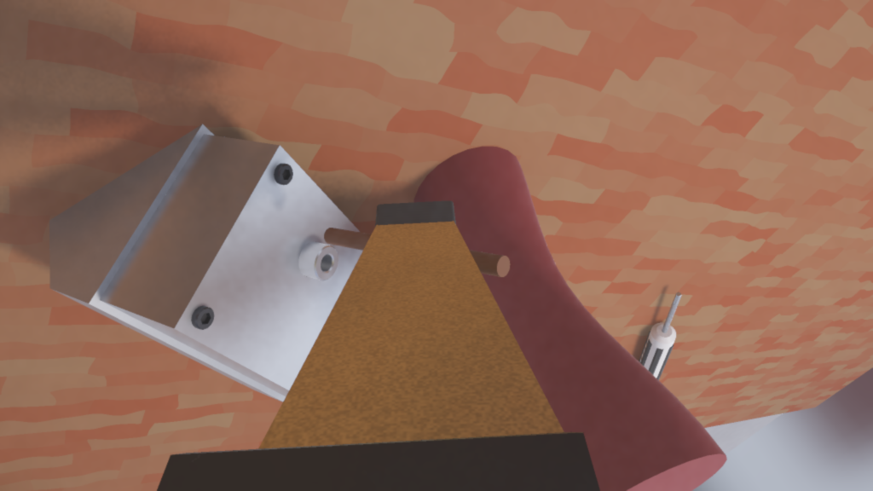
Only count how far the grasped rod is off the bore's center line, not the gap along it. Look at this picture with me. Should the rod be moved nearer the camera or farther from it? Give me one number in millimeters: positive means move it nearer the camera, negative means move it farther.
-16 mm
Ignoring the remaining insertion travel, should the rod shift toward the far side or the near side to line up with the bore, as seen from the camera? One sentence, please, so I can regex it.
It should shift toward the far side.
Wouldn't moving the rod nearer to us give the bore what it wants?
No
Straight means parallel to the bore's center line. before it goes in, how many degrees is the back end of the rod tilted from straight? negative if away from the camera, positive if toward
+13°
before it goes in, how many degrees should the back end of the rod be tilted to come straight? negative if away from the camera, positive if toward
-13°
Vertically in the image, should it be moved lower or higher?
Lower
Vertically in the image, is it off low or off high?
High
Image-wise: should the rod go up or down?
Down
